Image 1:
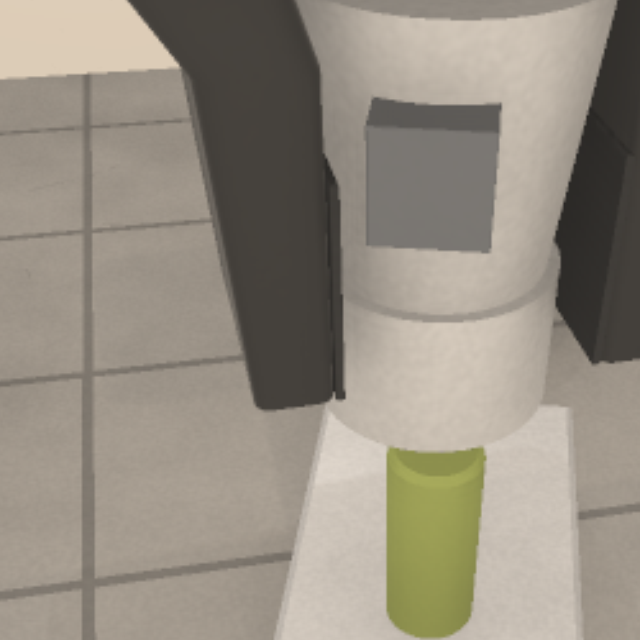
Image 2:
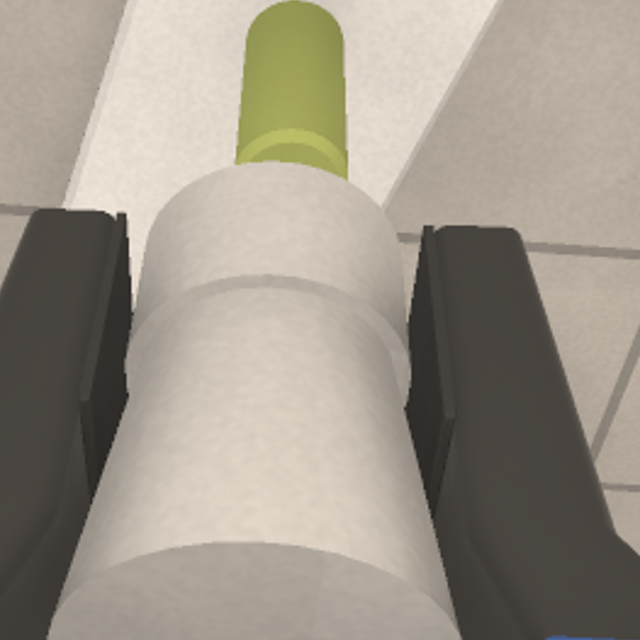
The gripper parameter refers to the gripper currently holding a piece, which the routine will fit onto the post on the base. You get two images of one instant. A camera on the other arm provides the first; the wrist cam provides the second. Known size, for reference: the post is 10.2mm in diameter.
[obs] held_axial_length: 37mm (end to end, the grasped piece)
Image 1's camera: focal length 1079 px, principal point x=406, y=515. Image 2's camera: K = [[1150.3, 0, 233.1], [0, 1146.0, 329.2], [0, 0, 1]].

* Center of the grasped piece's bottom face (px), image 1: x=431, y=381
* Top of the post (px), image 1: x=436, y=448
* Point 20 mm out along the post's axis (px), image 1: x=445, y=278
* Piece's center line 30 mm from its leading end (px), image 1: x=444, y=62
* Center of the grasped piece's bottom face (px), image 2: x=272, y=264
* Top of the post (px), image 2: x=290, y=182
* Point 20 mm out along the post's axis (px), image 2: x=286, y=337
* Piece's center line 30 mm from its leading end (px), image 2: x=259, y=563
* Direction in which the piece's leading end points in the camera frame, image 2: [0.05, -0.68, 0.73]
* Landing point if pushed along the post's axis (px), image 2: x=275, y=194
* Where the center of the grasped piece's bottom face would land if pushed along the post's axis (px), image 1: x=428, y=459
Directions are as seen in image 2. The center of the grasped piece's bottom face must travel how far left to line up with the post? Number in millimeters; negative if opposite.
-1.3
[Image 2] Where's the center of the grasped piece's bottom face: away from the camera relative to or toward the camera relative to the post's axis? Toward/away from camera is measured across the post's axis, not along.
Away
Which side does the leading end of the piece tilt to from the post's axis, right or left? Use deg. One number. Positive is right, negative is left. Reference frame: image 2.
0
